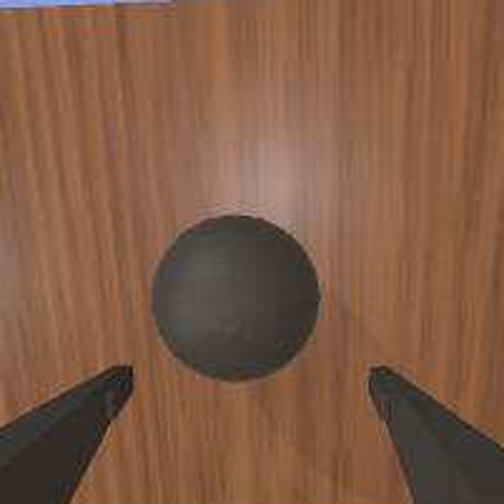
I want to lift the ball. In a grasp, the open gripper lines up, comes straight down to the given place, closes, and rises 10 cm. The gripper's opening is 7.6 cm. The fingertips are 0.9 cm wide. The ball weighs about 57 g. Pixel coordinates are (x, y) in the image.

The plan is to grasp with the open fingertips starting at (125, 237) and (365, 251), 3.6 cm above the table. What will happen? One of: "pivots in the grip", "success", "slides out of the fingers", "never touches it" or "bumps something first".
slides out of the fingers
